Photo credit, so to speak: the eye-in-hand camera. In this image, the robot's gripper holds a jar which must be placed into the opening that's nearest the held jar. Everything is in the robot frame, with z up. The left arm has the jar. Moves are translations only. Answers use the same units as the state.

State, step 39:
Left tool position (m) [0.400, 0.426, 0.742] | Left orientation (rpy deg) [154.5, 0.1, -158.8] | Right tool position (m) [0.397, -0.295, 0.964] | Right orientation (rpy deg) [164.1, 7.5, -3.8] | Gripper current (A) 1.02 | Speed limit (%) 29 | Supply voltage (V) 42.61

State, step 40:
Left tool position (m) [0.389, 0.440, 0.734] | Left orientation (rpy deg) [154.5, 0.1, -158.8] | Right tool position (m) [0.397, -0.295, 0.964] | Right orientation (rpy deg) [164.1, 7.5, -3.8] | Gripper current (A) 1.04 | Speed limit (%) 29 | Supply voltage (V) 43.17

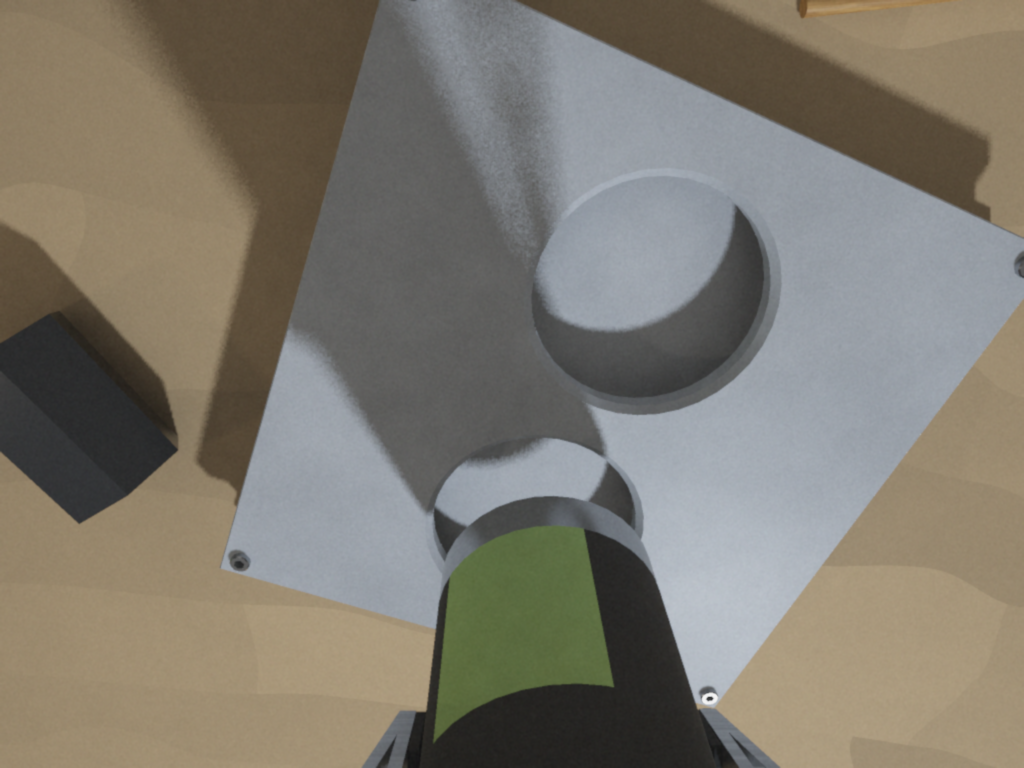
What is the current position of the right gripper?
[0.397, -0.295, 0.964]
